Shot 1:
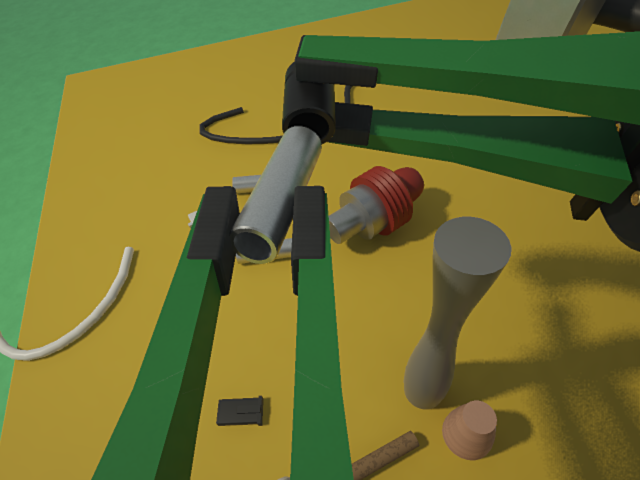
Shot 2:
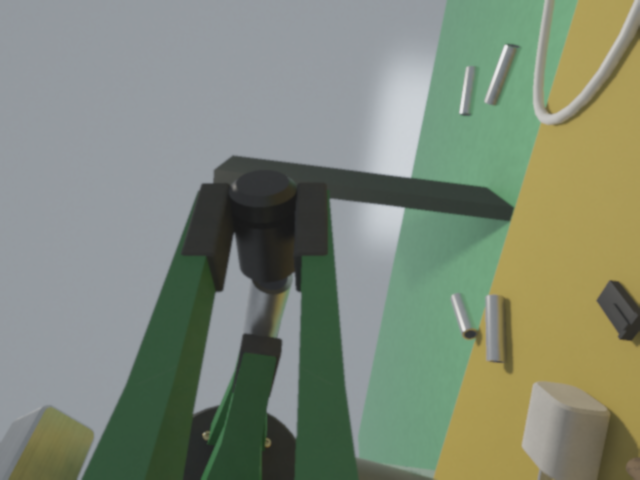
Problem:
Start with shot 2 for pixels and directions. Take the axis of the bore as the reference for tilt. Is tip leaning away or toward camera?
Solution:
toward

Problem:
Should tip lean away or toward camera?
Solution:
away

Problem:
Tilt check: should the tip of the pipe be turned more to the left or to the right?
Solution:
left

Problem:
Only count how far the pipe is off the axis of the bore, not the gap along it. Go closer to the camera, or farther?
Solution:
Closer.
